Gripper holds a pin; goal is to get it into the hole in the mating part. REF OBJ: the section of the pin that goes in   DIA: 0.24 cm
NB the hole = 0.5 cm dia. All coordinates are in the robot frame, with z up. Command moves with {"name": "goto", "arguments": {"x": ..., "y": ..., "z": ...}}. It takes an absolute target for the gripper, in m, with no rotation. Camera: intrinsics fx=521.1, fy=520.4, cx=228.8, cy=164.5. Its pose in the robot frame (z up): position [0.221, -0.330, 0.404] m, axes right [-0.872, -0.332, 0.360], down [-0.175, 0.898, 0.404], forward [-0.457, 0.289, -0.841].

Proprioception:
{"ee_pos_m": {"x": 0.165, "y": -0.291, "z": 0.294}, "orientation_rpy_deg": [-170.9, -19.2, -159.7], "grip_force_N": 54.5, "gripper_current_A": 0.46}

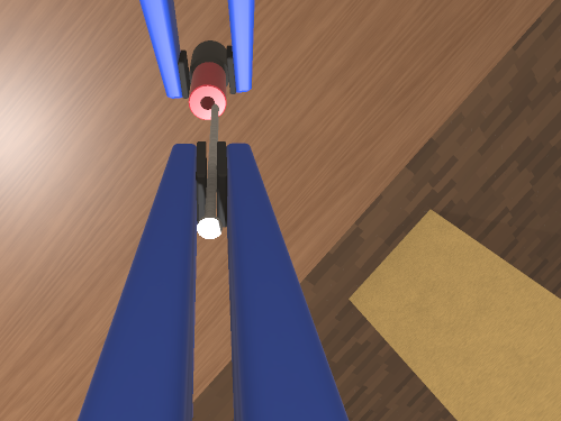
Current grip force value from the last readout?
54.5 N
